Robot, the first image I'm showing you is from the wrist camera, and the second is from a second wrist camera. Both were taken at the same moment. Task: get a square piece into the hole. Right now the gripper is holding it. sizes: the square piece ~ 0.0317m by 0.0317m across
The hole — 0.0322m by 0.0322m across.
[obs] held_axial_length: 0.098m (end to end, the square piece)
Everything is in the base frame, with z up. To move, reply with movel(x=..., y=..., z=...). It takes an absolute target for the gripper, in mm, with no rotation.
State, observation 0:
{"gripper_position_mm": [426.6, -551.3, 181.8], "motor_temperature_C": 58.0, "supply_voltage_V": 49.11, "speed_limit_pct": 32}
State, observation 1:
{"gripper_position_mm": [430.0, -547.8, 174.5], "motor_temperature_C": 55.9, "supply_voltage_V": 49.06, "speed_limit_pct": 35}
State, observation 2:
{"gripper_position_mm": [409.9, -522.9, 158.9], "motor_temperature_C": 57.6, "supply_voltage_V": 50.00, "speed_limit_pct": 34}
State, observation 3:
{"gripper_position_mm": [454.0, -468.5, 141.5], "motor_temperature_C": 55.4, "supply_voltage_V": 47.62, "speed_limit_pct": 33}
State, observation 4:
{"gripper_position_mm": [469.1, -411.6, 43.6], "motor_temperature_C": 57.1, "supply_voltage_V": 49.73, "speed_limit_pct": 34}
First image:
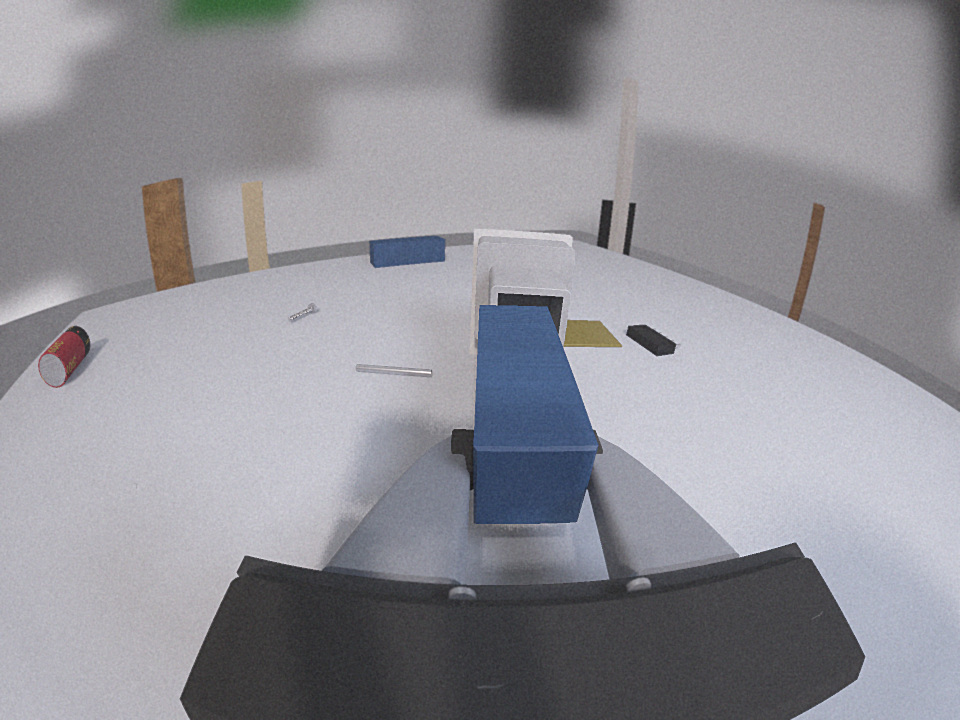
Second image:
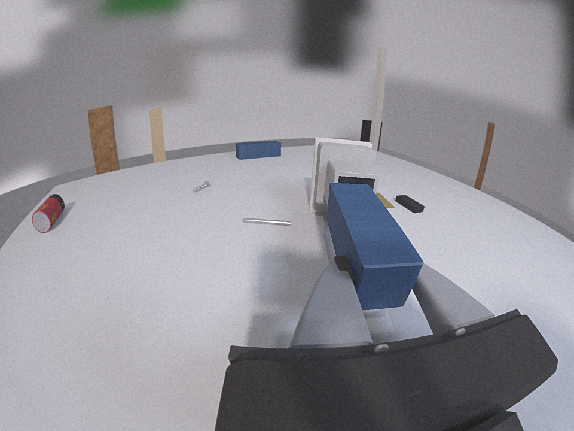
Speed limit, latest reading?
34%
